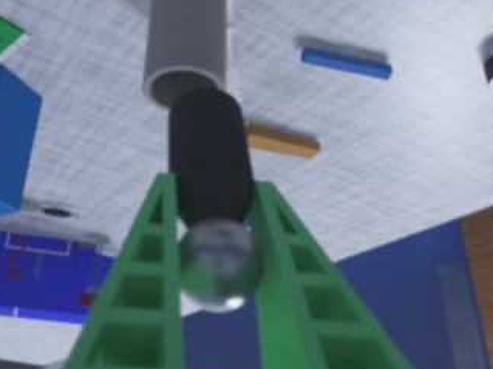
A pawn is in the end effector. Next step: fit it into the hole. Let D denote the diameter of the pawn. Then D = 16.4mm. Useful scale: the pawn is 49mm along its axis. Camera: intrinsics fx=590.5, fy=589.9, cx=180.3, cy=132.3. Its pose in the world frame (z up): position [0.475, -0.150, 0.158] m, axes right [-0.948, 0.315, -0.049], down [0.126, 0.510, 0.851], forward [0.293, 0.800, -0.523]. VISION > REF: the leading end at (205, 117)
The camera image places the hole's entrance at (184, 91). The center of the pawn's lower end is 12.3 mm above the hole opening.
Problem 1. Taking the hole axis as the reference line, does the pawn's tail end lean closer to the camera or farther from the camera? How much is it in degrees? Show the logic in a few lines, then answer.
If it were straight, the pawn would be seen about 57° from end-on
It's seen about 35° from end-on
Its tail end leans 57 - 35 = 22° closer to the camera, so its leading end points farther from the camera
Final answer: Closer, 22°
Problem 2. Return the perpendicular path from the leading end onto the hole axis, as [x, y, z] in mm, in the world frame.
[7.3, 5.7, 0.0]
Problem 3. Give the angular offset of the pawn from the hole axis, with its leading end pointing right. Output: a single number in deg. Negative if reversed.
-3
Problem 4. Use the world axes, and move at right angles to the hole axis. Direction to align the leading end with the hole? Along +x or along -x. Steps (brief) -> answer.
Move right ≈ -5.1 mm, along [-0.95, 0.32, 0.00]
Move farther from the camera ≈ 7.7 mm, along [0.32, 0.95, 0.00]
x: -5.1 × -0.95 + 7.7 × 0.32 = 7.3 mm
Final answer: +x
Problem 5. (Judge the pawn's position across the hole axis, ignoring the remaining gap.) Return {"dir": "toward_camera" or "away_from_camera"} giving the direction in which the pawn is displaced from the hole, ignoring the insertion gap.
{"dir": "toward_camera"}
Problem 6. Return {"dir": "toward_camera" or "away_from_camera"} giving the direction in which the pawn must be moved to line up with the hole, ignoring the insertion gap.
{"dir": "away_from_camera"}
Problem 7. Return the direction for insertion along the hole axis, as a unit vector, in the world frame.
[0.00, 0.00, -1.00]
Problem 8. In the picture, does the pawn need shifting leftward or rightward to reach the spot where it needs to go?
It needs shifting leftward.
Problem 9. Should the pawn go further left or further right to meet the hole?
left
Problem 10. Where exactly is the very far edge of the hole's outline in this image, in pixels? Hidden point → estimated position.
(183, 110)
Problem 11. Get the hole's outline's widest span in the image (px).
70 px
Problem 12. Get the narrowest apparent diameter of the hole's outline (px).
41 px
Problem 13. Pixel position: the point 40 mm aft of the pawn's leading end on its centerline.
(217, 257)
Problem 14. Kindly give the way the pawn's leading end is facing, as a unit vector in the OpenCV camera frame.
[-0.02, -0.59, 0.81]
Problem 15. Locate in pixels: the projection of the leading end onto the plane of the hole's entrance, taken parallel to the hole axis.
(206, 72)
